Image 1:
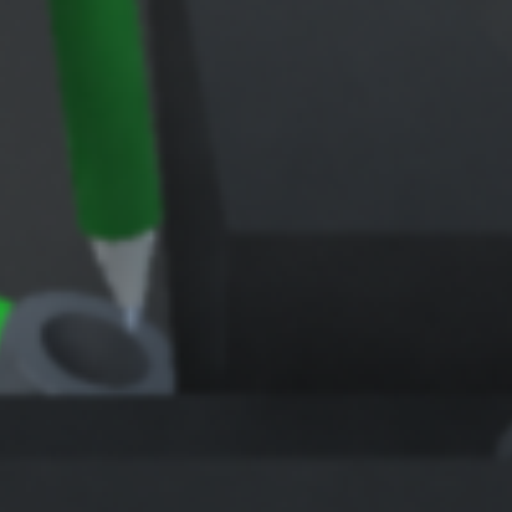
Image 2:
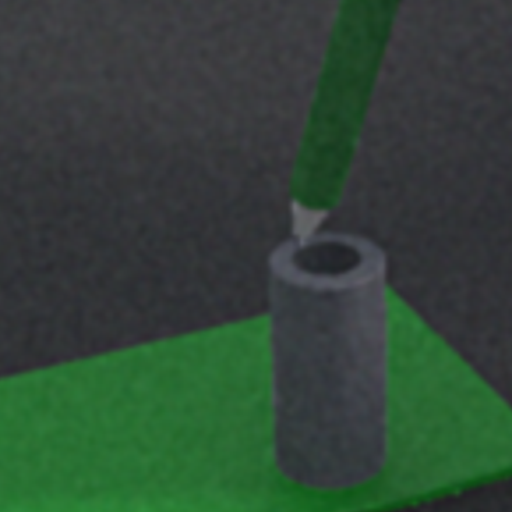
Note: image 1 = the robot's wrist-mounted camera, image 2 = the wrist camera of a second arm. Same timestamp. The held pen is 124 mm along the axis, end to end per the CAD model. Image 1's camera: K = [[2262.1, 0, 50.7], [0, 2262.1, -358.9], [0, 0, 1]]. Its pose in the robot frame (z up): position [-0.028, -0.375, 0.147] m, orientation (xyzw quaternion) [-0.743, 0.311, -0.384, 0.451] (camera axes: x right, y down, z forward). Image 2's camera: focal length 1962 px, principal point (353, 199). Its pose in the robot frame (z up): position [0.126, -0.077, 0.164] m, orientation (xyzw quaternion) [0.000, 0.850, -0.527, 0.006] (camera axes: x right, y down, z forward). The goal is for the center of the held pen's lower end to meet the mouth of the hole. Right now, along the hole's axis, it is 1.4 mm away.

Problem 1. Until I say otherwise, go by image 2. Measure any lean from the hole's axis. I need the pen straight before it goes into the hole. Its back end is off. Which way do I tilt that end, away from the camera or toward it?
Away from the camera.
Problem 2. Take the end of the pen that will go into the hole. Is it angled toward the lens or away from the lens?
Away from the lens
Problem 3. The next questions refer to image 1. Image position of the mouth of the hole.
(95, 349)
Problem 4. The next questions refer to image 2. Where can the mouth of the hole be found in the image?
(326, 258)
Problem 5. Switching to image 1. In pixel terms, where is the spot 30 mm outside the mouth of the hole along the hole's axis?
(203, 51)
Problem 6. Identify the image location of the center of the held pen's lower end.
(133, 327)
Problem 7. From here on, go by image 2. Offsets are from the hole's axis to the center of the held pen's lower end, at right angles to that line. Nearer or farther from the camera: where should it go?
nearer
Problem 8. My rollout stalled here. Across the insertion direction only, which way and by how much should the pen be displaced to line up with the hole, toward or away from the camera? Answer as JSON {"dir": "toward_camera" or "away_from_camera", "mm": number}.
{"dir": "toward_camera", "mm": 1.4}
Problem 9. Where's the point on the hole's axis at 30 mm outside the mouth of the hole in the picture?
(323, 57)
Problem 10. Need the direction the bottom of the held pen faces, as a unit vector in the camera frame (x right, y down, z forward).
[-0.21, 0.67, 0.71]
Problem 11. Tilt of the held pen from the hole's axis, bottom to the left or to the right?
left
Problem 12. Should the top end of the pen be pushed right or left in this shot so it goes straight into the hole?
Left.
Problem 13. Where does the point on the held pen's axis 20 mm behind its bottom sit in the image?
(328, 145)
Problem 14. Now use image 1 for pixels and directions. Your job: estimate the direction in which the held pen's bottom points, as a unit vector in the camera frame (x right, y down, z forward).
[0.12, 0.94, 0.32]
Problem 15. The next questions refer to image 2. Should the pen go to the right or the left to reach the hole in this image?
The right
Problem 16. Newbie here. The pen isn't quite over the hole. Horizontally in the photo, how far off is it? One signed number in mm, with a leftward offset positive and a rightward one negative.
+3.8 mm
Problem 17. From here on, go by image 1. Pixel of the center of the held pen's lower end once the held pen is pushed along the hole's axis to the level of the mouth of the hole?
(128, 340)
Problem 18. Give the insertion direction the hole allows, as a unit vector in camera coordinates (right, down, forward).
[-0.29, 0.91, 0.30]
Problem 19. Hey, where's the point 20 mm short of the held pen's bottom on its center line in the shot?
(108, 126)
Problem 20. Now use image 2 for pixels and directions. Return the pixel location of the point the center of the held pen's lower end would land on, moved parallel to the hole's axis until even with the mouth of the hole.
(299, 254)
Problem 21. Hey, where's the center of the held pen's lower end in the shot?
(299, 245)
